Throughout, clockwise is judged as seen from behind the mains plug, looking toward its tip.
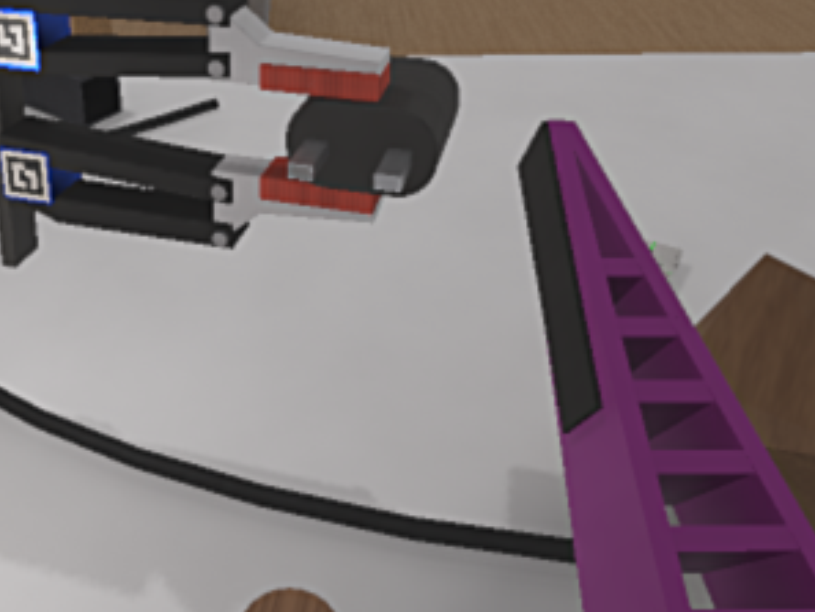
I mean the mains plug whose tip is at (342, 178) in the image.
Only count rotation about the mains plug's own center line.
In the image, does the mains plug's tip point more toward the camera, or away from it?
toward
